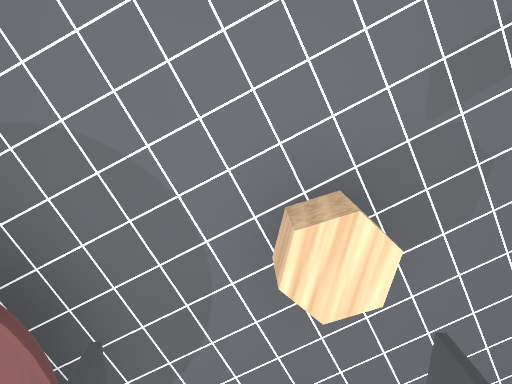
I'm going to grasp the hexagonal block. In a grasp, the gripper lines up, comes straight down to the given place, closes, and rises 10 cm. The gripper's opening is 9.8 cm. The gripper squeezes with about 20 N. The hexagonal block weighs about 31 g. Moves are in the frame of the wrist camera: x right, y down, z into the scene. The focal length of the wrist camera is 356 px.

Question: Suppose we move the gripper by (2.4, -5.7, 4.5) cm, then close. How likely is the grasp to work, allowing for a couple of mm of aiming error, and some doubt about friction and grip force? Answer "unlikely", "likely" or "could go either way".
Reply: unlikely

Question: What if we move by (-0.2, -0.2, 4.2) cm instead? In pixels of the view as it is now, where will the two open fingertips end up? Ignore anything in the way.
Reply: (144, 316) and (375, 311)
